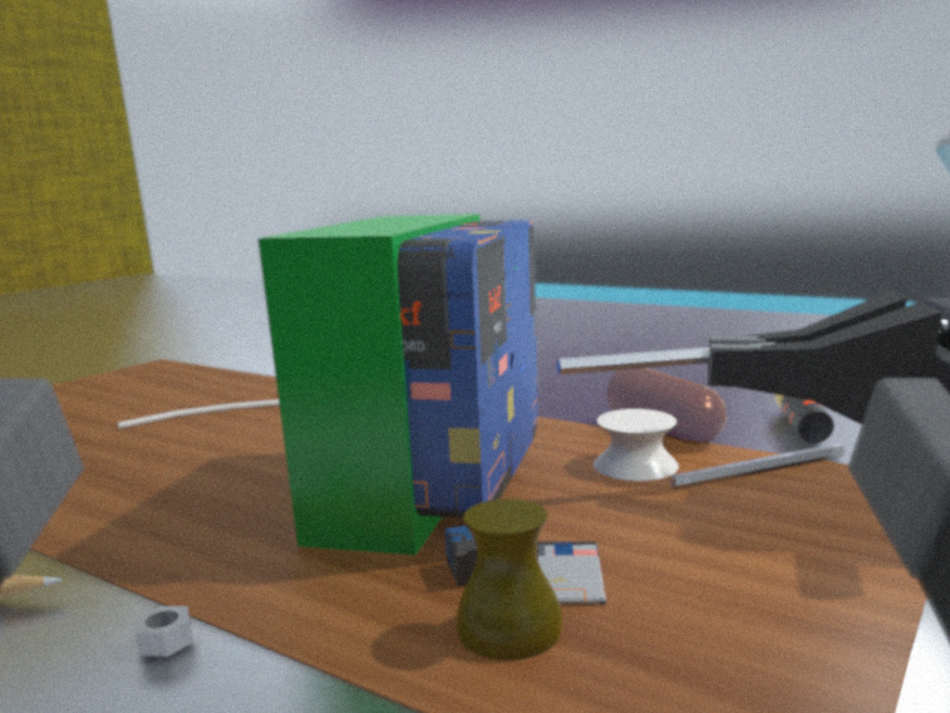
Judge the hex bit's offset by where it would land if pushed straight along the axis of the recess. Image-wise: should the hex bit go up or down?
Up
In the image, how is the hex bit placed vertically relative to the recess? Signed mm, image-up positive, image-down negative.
-1.4 mm
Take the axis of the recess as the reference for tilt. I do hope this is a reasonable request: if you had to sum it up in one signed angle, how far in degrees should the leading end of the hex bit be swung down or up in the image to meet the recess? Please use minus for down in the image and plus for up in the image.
+5°
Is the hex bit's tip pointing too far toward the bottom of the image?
Yes
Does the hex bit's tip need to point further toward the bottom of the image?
No
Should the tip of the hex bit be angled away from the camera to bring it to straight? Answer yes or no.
yes
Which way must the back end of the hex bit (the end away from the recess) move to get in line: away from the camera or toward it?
Toward it
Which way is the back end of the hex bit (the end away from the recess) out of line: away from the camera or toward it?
Away from the camera
